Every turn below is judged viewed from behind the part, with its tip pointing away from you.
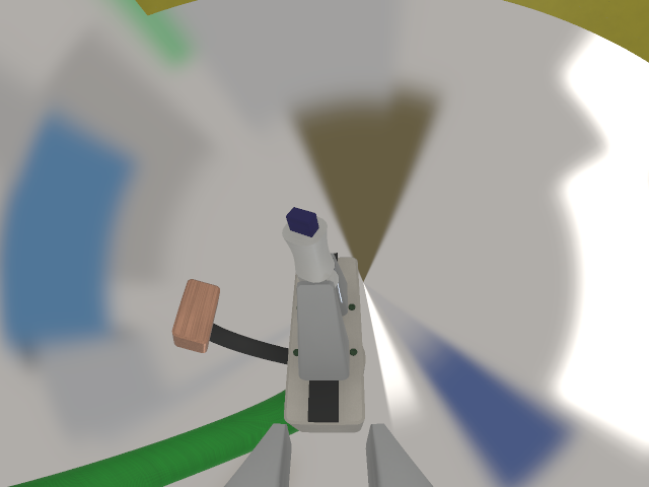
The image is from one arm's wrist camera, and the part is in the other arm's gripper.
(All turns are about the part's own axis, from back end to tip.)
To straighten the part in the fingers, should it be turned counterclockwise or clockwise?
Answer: clockwise

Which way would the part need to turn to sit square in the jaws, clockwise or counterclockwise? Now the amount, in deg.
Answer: clockwise, 28°
